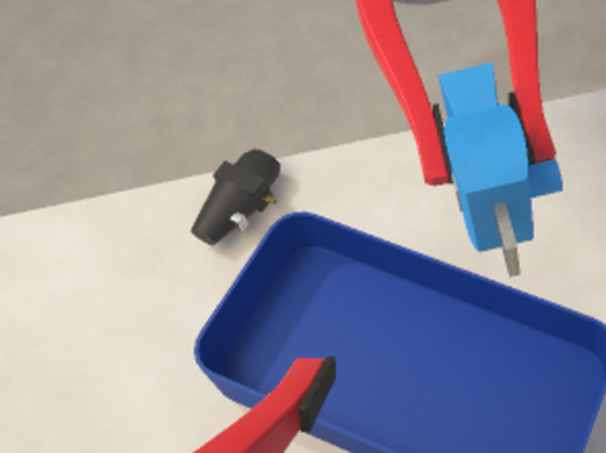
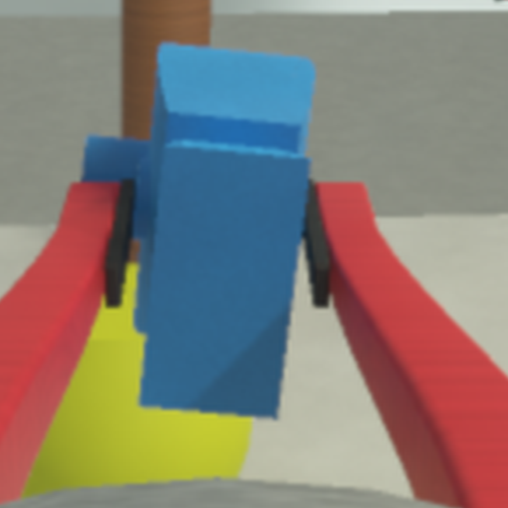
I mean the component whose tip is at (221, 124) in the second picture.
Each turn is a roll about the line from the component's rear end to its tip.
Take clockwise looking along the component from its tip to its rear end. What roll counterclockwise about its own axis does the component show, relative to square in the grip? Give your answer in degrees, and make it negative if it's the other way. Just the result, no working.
+6
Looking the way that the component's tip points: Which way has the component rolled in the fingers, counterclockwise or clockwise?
clockwise
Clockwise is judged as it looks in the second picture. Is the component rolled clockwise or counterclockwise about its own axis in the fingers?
clockwise
